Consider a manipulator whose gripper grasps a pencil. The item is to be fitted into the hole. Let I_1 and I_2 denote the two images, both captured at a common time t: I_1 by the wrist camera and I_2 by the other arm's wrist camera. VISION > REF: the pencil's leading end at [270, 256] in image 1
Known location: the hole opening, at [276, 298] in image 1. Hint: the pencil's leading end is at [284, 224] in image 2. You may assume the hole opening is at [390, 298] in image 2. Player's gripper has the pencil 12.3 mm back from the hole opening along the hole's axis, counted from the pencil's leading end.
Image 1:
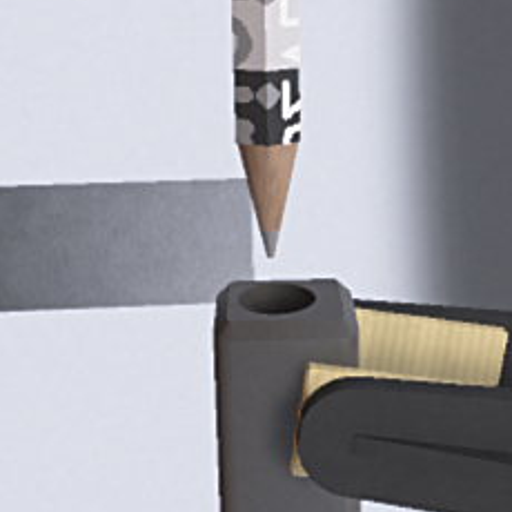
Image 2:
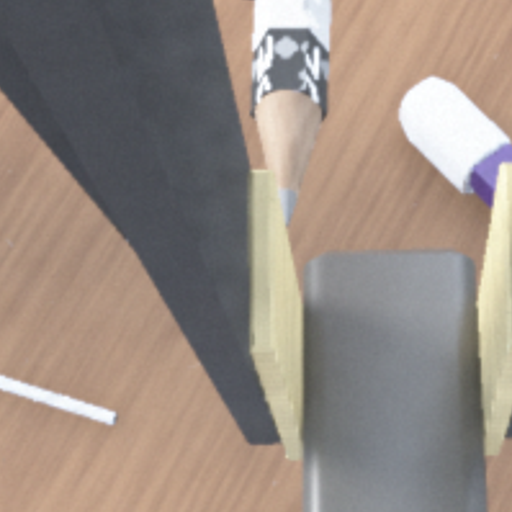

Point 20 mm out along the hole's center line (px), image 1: [273, 179]
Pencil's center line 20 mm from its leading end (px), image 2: [289, 100]
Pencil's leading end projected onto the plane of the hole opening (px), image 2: [283, 304]
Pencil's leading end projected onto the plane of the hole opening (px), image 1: [272, 335]
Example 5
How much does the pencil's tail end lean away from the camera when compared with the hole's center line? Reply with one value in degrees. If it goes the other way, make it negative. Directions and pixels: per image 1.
1
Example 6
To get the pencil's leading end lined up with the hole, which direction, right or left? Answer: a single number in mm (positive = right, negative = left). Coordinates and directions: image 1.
0.8
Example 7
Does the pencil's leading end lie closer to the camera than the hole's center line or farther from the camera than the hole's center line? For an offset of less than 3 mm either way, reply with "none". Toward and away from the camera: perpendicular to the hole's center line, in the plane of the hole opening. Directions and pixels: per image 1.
Closer
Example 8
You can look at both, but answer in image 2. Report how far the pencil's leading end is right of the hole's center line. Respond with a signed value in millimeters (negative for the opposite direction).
-13.8
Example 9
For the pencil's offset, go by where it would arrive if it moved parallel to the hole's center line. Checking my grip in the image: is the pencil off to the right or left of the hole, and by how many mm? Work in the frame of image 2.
Left, 13.8 mm
